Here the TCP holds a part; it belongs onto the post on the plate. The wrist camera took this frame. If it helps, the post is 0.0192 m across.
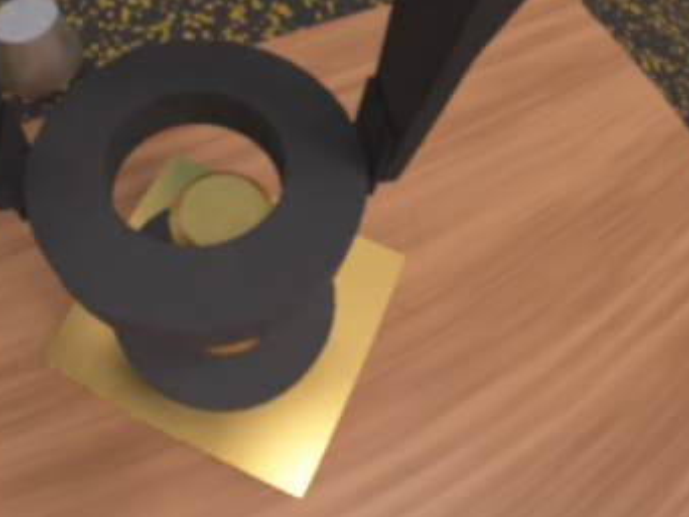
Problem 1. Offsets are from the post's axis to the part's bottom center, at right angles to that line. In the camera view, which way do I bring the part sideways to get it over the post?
To the right
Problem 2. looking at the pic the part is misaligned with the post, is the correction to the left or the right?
to the right
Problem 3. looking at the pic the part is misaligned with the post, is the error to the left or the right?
to the left
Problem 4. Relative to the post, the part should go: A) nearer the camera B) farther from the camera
A
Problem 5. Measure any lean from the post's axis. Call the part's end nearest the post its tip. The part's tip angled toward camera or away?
toward
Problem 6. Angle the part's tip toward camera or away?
away
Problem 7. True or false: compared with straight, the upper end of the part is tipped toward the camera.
False
